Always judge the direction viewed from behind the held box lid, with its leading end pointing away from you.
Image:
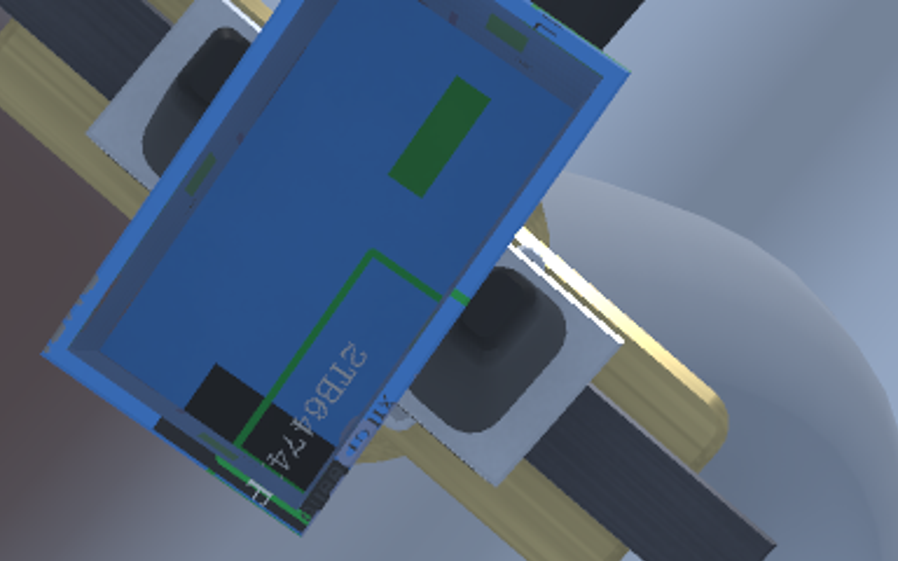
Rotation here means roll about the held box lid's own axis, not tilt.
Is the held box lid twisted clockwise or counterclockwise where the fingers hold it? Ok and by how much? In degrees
5.7° clockwise
